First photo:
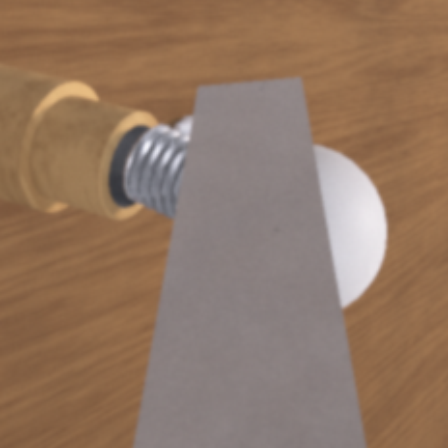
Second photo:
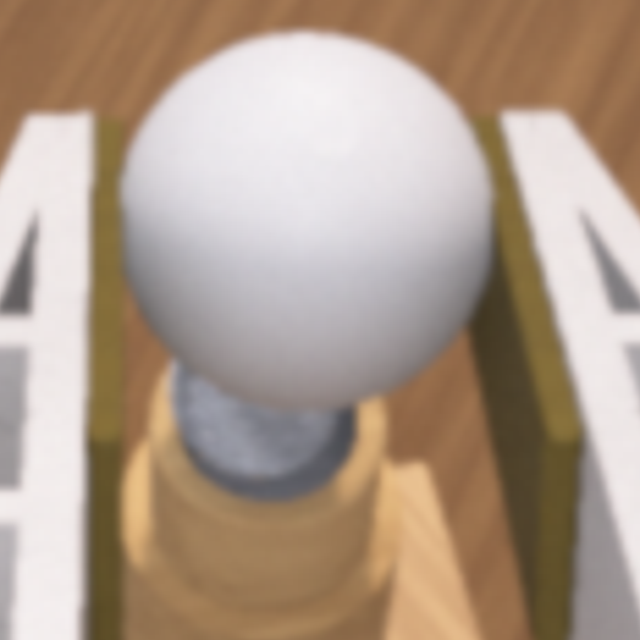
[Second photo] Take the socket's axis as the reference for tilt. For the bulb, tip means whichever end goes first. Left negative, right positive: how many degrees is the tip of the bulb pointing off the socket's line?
-6°
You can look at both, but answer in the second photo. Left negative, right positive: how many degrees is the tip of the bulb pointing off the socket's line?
-6°
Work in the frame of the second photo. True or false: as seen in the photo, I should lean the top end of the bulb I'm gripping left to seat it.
True
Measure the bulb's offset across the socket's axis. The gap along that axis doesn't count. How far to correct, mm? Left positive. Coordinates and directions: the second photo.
-1 mm
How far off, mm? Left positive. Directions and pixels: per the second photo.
1 mm
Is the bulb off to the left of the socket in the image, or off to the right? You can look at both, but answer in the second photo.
It's off to the left.
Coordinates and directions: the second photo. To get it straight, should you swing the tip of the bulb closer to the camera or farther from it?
closer
